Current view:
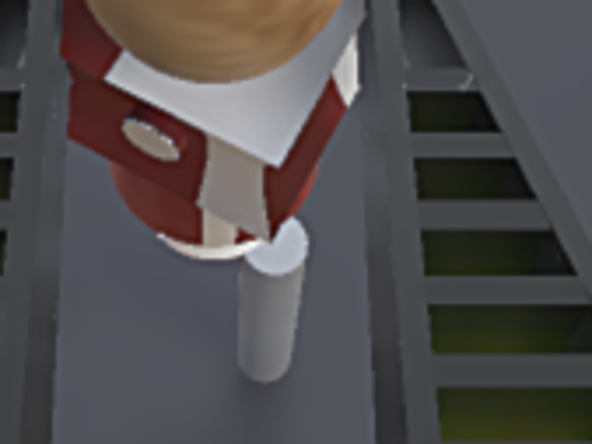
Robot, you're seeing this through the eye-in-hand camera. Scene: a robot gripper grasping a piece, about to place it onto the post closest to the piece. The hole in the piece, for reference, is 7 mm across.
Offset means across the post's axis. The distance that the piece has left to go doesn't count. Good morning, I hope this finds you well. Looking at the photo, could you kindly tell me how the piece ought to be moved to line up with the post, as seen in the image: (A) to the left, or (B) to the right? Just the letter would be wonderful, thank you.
B
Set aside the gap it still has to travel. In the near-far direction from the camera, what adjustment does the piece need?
Move it farther from the camera.
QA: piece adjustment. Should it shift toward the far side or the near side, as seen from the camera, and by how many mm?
Far side, 4.8 mm
